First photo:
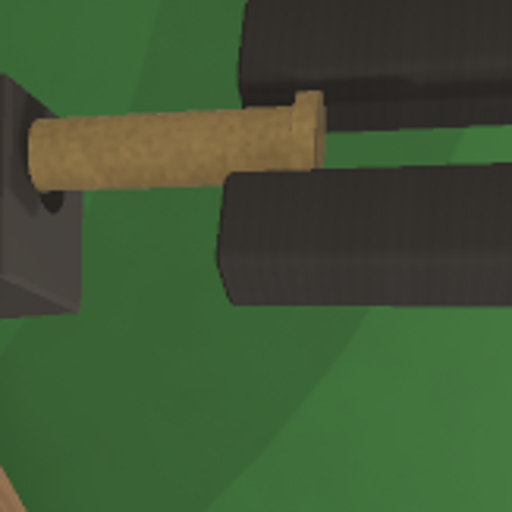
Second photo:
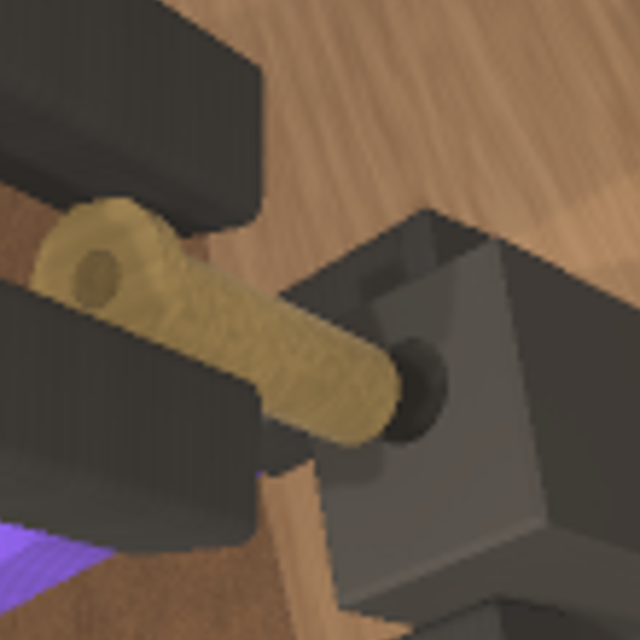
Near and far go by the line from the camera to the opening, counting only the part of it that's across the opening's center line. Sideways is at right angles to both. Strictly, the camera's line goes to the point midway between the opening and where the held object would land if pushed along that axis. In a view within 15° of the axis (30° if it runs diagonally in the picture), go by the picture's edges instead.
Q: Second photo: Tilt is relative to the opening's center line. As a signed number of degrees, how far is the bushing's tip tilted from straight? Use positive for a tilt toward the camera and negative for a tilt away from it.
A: -8°
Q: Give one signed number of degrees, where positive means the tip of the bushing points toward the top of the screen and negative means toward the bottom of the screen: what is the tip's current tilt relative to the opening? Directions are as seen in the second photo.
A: -2
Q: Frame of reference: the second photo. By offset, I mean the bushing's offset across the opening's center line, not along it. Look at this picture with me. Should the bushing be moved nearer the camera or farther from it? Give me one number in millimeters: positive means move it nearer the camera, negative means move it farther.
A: +4 mm
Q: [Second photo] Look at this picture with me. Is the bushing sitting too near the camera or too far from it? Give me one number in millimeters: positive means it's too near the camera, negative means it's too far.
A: -4 mm
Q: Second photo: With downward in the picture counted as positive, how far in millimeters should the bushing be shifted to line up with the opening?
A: -1 mm
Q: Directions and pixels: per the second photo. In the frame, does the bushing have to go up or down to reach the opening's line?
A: It has to go up in the frame.
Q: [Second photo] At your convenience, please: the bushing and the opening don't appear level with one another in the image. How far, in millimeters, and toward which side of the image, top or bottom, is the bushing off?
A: Toward the bottom, 1 mm
